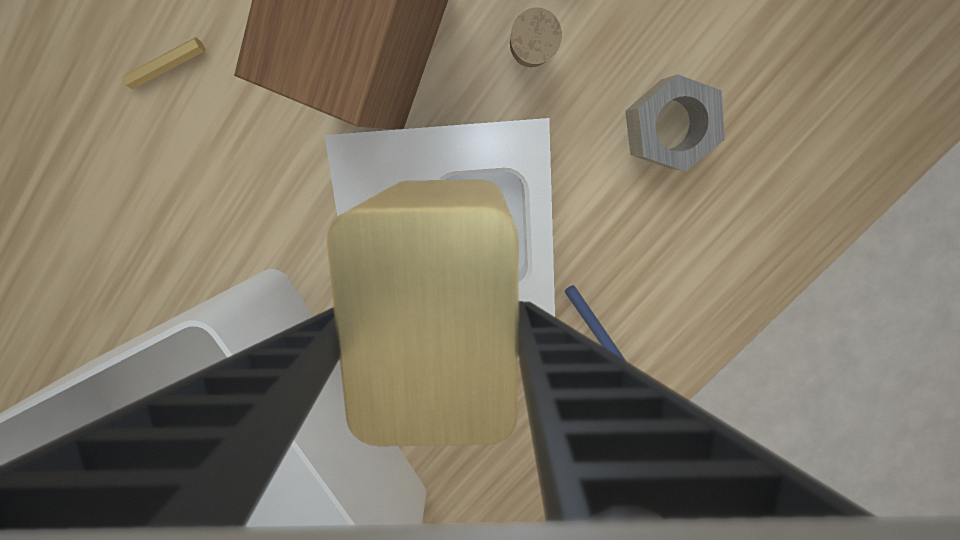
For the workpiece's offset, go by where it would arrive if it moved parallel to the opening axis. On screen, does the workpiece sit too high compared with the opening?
Yes
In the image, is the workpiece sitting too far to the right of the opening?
No
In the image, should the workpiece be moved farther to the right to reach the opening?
Yes
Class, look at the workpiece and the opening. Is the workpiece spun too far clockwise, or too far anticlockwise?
clockwise
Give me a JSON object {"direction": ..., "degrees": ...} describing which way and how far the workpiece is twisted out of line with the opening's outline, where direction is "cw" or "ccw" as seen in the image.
{"direction": "cw", "degrees": 3}
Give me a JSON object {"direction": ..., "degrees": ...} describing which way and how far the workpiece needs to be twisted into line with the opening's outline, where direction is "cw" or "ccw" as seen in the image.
{"direction": "ccw", "degrees": 3}
